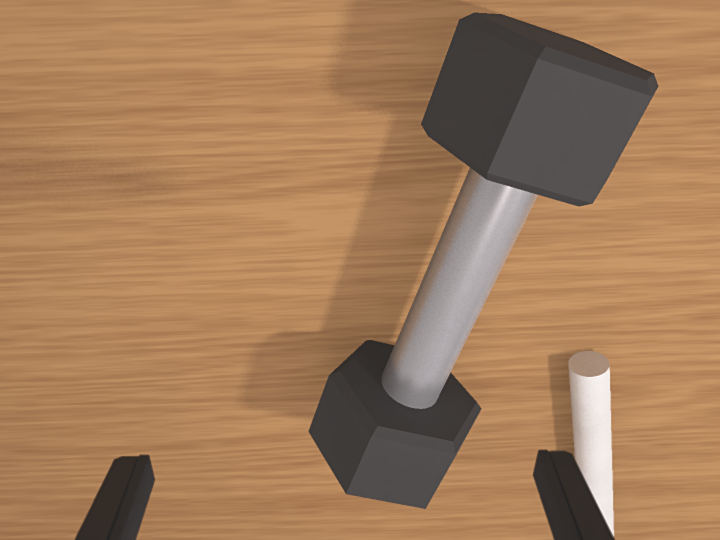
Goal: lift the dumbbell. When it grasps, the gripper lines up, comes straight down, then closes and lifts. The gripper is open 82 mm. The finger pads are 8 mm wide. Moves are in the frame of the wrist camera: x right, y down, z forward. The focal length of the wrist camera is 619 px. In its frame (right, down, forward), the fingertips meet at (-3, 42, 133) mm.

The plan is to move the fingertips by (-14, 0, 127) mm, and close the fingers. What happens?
A finger hits the dumbbell on the way in.

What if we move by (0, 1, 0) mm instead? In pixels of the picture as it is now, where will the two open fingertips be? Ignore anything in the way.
(153, 471) and (534, 466)

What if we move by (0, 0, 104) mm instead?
(244, 379) and (458, 377)
